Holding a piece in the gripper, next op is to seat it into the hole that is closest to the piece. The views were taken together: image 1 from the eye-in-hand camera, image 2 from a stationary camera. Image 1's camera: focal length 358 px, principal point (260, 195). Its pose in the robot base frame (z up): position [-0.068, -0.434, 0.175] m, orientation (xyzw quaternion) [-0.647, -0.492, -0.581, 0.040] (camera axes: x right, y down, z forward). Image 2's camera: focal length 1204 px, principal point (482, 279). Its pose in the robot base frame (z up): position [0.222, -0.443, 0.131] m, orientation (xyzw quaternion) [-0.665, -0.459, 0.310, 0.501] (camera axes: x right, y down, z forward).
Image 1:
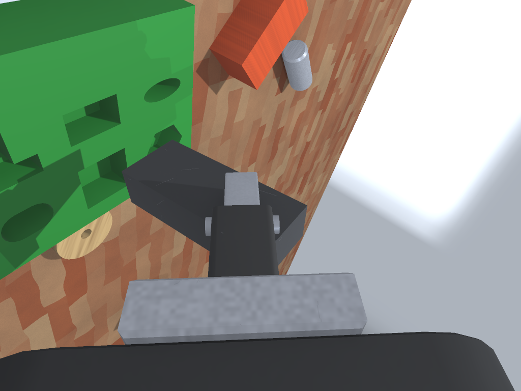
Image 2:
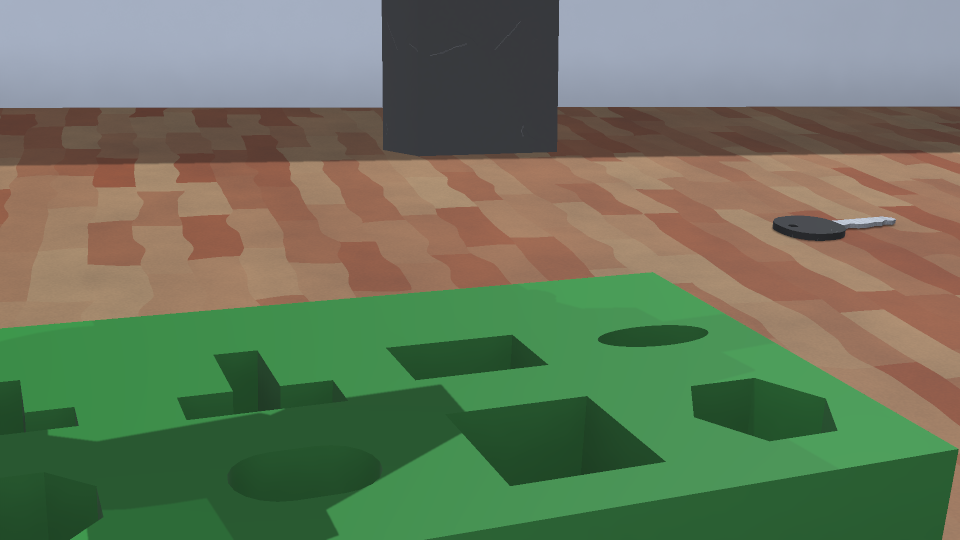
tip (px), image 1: (152, 170)
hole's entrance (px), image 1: (94, 120)
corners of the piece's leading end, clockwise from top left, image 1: (121, 171), (172, 139), (177, 169), (131, 202)
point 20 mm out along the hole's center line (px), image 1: (124, 141)
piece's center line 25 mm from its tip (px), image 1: (198, 195)
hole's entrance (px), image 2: (466, 356)
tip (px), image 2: (469, 150)
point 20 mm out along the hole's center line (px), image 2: (471, 251)
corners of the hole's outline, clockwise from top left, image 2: (385, 347), (512, 334), (548, 364), (415, 380)
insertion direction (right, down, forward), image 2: [-0.05, 0.95, 0.31]
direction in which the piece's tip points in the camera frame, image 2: [0.00, 0.98, 0.17]
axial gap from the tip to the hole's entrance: 38.8 mm
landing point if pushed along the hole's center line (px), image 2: (459, 361)
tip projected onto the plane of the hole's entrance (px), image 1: (90, 126)

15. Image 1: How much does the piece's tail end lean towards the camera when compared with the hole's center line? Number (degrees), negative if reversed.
6

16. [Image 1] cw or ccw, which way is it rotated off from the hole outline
ccw

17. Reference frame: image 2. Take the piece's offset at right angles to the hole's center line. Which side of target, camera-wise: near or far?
Near.
